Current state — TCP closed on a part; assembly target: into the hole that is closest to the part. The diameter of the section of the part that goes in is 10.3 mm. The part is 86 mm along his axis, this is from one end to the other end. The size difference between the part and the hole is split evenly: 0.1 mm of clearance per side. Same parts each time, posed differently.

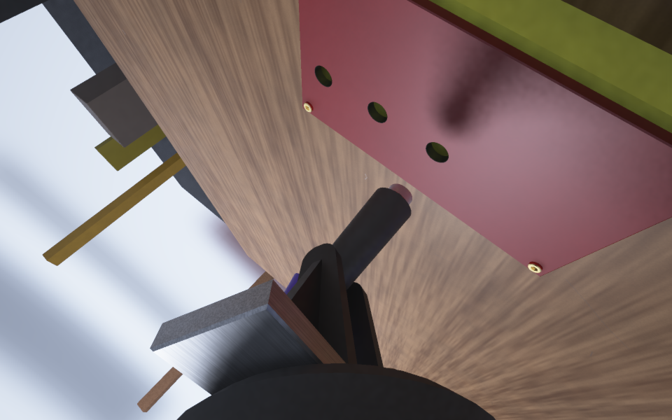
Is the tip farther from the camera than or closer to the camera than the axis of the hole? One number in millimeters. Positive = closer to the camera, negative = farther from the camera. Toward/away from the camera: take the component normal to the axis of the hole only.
0.0

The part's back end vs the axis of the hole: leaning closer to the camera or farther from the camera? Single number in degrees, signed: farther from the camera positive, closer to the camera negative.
-3

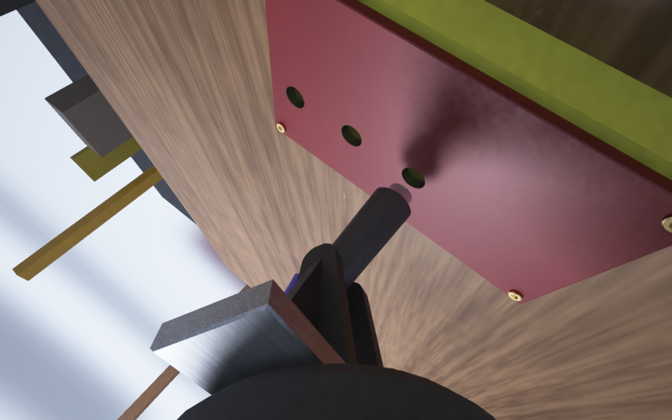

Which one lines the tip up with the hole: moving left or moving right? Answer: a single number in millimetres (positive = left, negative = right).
0.0

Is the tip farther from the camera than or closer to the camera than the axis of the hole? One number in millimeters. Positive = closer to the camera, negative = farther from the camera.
0.0

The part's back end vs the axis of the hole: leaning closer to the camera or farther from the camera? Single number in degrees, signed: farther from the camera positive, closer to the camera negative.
0

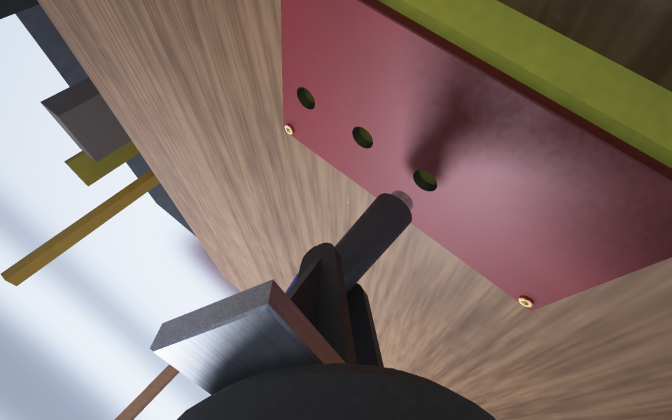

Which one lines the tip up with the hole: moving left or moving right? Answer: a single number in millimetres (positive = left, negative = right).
-1.9

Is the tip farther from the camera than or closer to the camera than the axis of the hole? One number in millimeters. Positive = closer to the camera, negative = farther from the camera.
-5.2

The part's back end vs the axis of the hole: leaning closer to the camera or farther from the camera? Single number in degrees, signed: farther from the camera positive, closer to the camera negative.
-2

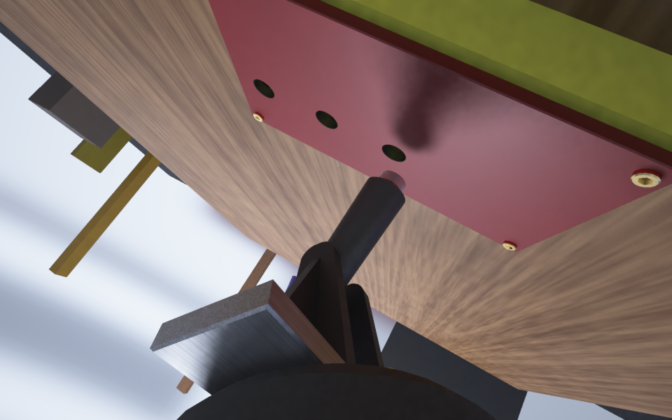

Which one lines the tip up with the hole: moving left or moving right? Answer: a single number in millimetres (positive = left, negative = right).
5.2

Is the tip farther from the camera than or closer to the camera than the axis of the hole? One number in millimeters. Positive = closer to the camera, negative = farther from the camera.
4.6

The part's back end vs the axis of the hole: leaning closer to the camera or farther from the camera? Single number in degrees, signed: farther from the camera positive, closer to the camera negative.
-4

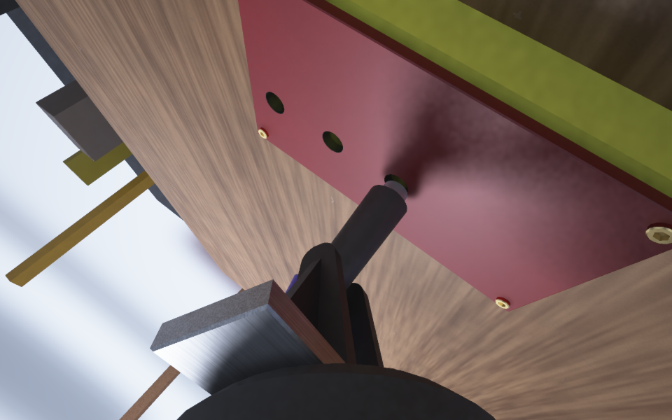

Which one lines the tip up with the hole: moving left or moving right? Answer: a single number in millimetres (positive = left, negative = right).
1.4

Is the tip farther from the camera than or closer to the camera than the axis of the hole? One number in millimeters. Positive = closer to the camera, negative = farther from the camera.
-1.2

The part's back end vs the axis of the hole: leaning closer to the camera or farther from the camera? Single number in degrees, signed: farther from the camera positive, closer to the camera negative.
-1

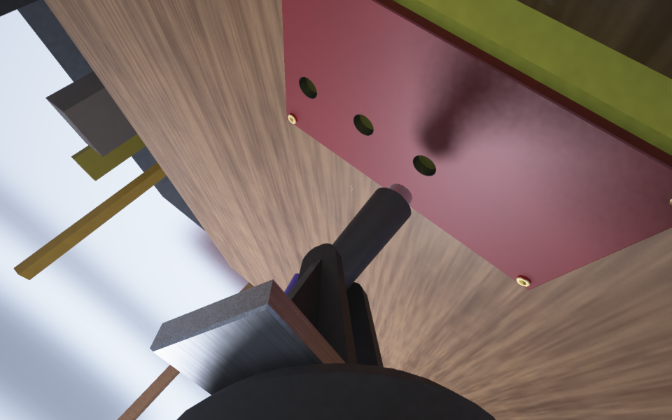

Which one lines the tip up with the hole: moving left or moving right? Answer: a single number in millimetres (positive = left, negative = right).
0.0

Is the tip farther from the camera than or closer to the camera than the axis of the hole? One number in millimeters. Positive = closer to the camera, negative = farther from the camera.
0.0

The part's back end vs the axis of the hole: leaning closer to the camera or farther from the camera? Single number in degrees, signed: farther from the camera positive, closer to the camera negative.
0

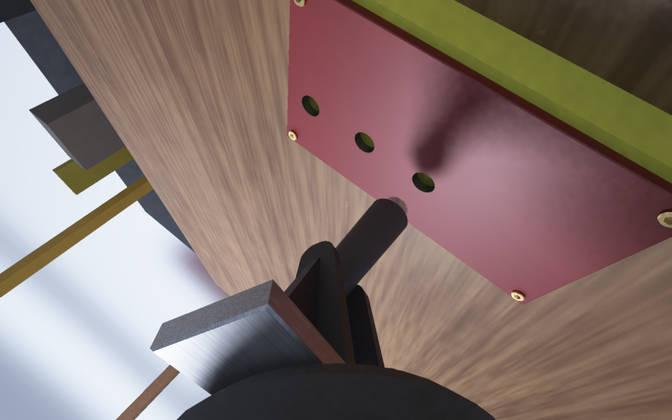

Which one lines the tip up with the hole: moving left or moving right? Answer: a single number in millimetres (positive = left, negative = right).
-2.2

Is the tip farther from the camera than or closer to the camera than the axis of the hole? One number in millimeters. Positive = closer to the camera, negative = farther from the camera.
-2.7

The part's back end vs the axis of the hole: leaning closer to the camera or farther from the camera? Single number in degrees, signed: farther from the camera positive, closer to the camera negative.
-7

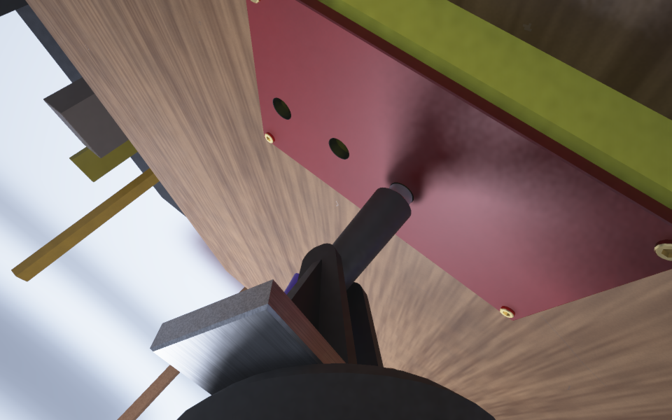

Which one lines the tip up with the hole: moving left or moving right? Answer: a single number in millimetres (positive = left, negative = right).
0.0

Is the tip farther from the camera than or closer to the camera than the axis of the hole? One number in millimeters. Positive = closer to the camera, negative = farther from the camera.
0.0

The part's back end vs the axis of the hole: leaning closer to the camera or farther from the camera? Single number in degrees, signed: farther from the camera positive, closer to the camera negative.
0
